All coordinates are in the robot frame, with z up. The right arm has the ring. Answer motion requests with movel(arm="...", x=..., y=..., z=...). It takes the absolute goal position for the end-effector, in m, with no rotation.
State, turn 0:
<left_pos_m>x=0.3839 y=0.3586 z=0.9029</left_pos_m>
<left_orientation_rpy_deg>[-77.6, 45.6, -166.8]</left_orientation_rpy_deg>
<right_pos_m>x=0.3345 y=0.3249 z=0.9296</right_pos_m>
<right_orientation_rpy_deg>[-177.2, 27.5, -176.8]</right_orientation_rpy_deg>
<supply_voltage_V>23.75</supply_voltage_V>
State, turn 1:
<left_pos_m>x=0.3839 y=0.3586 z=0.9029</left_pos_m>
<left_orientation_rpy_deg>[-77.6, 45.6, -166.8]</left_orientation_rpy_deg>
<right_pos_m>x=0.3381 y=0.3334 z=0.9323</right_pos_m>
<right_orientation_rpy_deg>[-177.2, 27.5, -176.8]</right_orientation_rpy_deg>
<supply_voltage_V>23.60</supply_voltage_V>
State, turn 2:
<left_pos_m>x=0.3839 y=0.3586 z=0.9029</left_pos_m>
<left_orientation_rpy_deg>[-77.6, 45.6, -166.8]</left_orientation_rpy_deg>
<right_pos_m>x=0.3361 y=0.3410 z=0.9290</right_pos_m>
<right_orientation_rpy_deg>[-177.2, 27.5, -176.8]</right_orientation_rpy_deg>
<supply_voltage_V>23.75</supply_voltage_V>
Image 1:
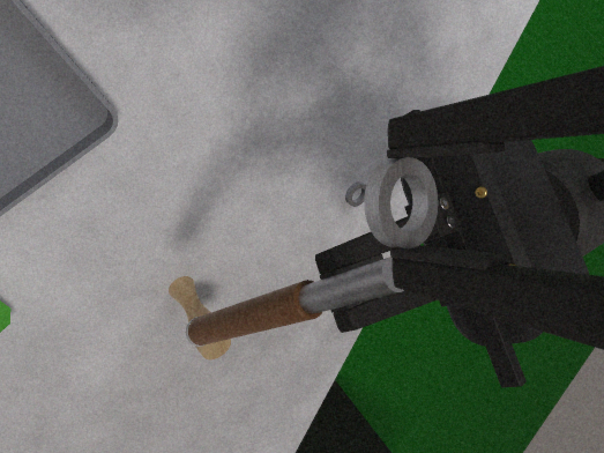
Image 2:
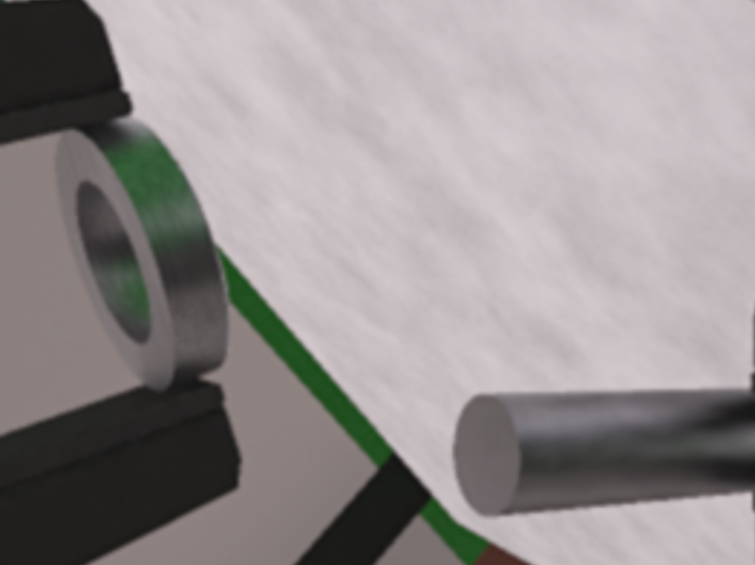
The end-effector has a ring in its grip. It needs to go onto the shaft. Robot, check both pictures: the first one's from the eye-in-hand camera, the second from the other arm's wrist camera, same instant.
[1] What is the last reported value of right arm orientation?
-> [-177.2, 27.5, -176.8]

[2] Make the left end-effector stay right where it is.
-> movel(arm="left", x=0.3839, y=0.3586, z=0.9029)
